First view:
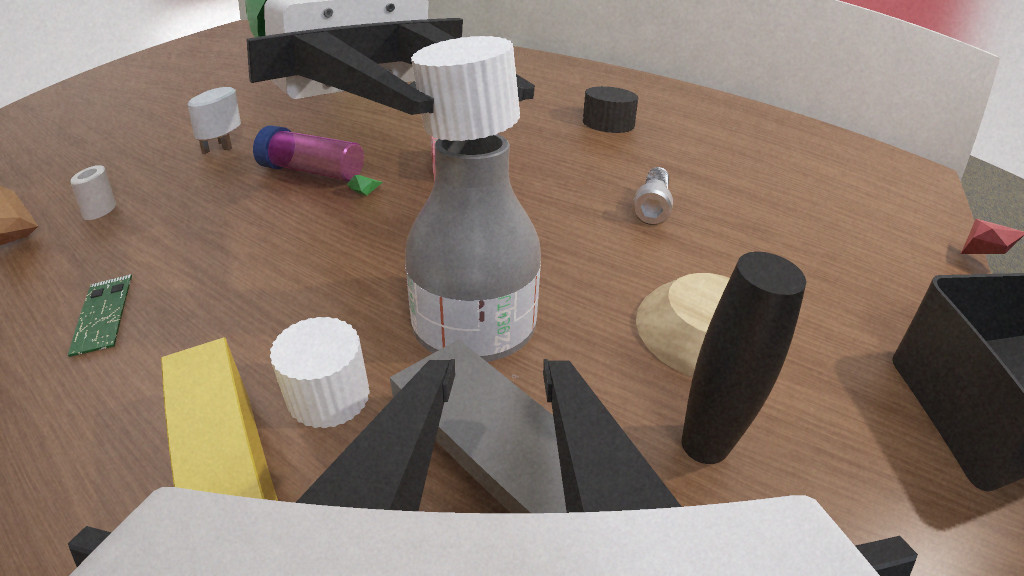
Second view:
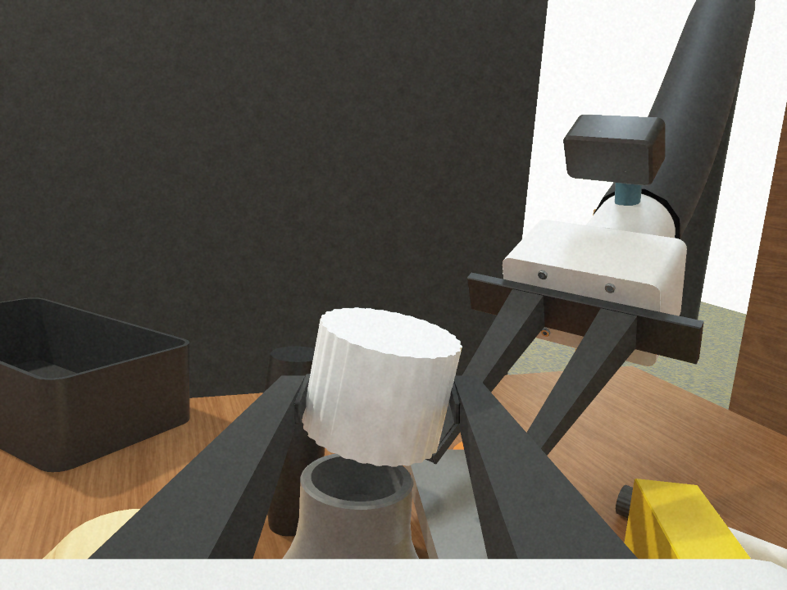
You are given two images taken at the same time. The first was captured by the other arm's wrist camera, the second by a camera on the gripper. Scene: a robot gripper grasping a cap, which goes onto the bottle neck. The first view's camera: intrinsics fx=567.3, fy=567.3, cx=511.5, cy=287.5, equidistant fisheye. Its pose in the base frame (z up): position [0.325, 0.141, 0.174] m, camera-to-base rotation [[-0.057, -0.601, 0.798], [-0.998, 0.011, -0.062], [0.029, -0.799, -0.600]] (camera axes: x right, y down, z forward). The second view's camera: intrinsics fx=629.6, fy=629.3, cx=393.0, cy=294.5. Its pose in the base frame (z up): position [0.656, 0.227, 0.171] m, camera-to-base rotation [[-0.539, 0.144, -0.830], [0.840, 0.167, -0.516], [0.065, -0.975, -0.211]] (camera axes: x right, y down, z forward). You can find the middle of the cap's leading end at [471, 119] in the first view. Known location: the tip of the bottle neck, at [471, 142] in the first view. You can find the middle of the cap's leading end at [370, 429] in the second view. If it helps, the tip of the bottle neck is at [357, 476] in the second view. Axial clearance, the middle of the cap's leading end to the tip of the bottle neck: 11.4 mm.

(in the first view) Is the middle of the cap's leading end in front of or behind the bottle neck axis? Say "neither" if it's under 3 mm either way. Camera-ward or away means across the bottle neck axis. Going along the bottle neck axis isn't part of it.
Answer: In front
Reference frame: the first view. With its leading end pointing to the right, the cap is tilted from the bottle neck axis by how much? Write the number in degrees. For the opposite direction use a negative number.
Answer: 7
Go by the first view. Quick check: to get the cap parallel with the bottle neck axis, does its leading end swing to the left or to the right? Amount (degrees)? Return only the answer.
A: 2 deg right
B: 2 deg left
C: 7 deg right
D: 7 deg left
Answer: D
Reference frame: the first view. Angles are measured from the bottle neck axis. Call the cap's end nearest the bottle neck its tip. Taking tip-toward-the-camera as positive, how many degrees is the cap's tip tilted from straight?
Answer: -3 degrees
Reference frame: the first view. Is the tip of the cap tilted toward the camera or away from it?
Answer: away
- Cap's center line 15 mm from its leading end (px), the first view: [466, 82]
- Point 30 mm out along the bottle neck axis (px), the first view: [471, 69]
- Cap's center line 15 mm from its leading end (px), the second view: [381, 377]
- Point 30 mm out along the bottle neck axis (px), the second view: [363, 367]
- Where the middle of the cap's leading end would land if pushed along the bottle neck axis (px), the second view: [368, 469]
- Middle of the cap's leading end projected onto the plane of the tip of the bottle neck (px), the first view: [471, 147]
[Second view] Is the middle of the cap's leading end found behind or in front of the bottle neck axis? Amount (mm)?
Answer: Behind, 4 mm
